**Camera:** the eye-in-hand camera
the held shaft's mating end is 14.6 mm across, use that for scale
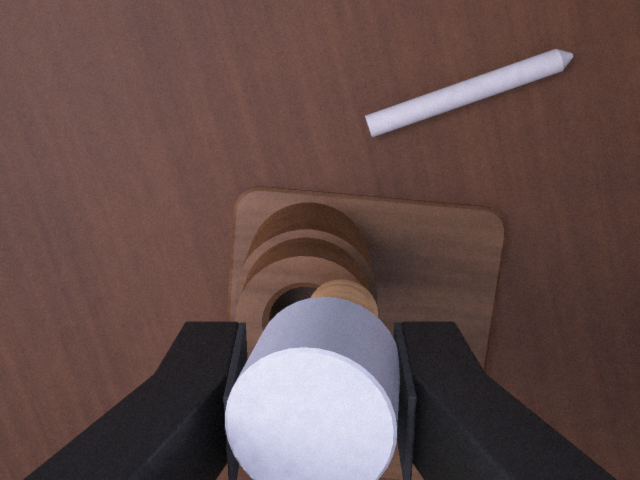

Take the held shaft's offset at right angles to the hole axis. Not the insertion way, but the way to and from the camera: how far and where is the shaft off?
6.9 mm too close to the camera
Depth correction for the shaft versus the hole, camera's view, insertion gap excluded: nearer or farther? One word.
farther
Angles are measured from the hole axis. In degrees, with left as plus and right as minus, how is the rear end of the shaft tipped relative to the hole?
+7°
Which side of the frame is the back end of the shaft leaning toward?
Left
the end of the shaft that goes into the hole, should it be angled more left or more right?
left
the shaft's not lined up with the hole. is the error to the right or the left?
to the right
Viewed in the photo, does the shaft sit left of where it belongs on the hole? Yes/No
No
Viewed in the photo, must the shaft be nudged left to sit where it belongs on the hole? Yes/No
Yes
